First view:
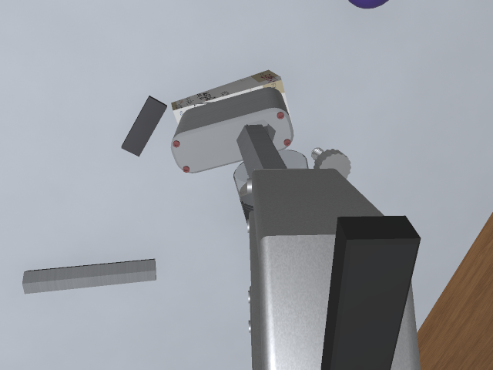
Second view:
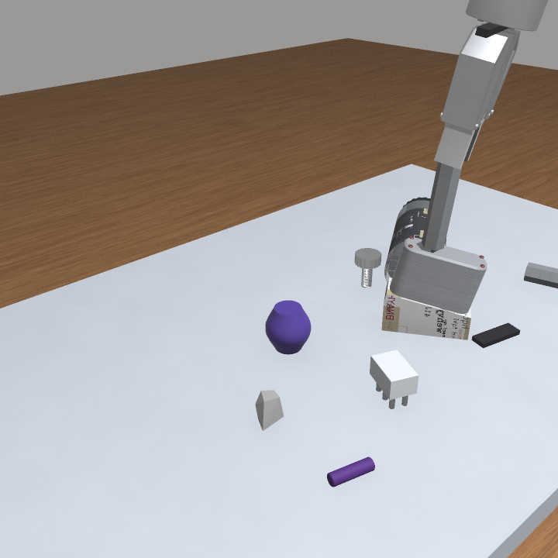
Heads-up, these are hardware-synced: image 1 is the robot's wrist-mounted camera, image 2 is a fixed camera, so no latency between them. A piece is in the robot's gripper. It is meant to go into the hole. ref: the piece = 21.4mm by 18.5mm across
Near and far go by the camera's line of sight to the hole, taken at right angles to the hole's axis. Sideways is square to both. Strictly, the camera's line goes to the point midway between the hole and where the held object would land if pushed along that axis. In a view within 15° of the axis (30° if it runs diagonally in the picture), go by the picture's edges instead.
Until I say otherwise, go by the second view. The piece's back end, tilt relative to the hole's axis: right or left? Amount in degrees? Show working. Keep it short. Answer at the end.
Leading end at [432, 245]
50 mm back along its center line: [443, 195]
If it were straight, that would be at [450, 197]
The difference has a component of 7.0 px left
At about 1.14 px/mm, that's 7.0 / 1.14 = 6.1 mm
Its back end leans asin(6.1 / 50) = 7° that way, so its leading end points right
=> 7° left
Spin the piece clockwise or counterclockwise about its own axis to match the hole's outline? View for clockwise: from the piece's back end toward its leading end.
counterclockwise
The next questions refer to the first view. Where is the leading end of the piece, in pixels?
[253, 139]
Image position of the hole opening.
[259, 135]
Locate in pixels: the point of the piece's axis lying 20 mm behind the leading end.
[258, 150]
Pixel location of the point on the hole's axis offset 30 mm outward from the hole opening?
[261, 154]
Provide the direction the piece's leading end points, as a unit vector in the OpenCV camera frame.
[-0.14, -0.43, 0.89]
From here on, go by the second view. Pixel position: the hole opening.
[427, 246]
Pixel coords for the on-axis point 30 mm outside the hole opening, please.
[437, 218]
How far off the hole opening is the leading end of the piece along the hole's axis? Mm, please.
2.7 mm
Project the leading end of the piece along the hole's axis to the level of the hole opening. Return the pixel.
[431, 247]
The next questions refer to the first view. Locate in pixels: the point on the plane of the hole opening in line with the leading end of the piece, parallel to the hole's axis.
[253, 137]
